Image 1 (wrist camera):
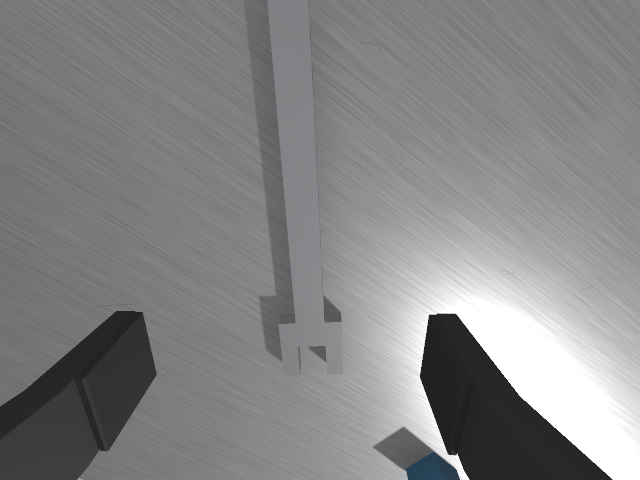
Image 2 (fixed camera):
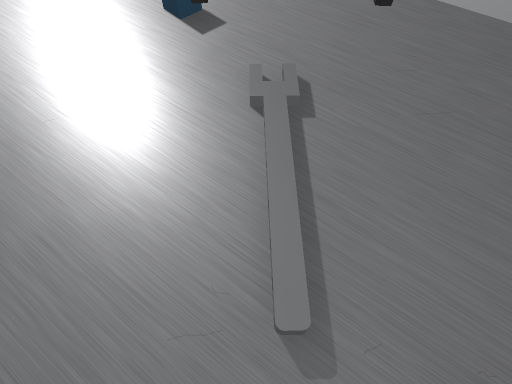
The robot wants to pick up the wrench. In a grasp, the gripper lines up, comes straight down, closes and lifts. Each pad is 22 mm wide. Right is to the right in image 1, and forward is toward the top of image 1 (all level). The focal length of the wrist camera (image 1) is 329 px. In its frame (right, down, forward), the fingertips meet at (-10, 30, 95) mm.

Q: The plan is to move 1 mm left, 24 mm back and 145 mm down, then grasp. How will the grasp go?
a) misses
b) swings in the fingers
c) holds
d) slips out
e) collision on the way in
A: c

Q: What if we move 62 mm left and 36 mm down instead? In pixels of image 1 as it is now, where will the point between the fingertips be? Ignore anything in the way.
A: (138, 283)

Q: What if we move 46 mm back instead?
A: (291, 454)

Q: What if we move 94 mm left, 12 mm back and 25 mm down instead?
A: (45, 326)

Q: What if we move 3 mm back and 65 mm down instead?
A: (301, 260)

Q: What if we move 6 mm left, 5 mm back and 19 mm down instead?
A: (274, 320)

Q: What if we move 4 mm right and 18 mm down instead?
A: (302, 309)

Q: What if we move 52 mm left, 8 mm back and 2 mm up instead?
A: (111, 369)
